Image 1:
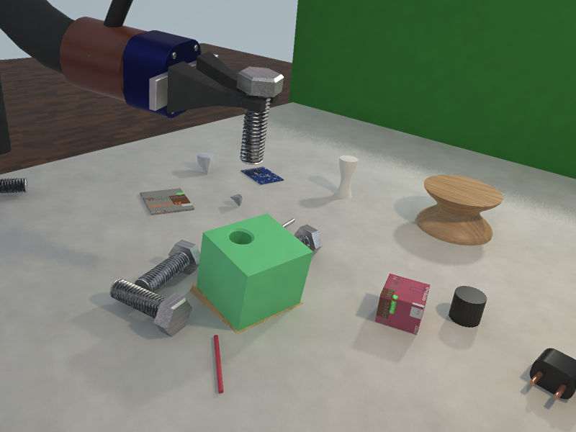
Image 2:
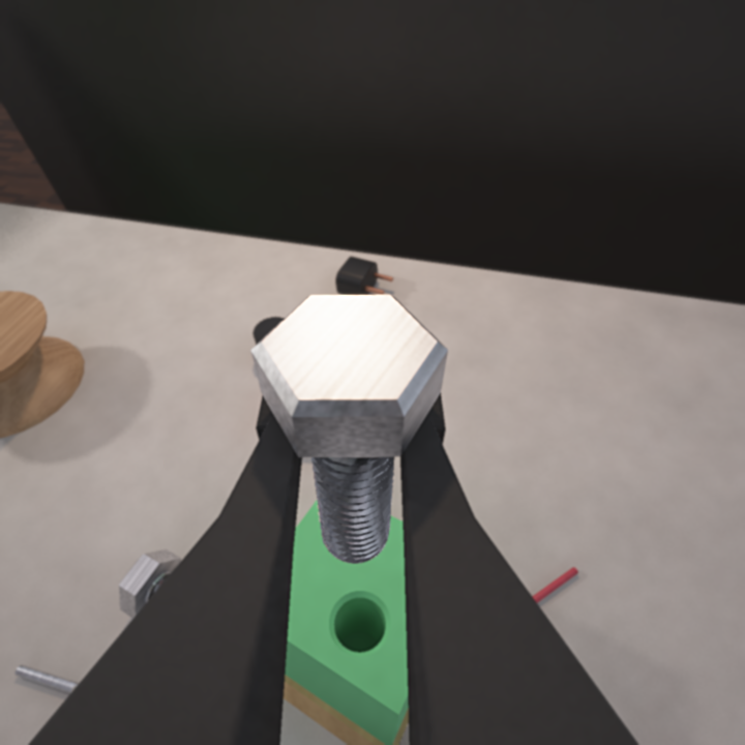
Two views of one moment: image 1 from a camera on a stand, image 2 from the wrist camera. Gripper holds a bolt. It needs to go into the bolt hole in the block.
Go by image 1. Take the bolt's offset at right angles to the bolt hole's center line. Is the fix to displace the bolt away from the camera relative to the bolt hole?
No
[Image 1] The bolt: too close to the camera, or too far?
Too far
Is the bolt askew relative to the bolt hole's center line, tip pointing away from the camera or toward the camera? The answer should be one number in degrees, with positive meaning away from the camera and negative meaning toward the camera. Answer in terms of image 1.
-1.4
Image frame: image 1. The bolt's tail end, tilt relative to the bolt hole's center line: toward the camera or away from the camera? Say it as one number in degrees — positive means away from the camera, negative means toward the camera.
1.4
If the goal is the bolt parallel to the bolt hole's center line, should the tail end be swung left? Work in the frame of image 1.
No
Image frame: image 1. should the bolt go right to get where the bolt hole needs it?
yes
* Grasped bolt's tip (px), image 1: (251, 160)
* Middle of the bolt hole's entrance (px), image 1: (240, 236)
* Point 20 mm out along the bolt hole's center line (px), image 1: (243, 218)
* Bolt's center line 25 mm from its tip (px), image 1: (254, 132)
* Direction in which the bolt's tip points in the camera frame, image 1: [-0.14, 0.85, 0.50]
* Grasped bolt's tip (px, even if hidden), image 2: (355, 532)
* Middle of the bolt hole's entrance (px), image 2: (359, 622)
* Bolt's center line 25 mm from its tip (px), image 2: (354, 487)
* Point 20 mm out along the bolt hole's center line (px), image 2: (360, 602)
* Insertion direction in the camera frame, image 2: [-0.01, 0.73, 0.69]
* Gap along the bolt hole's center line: 77.7 mm
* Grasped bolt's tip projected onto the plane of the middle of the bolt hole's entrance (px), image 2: (356, 628)
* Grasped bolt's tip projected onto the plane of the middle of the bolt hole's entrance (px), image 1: (239, 234)
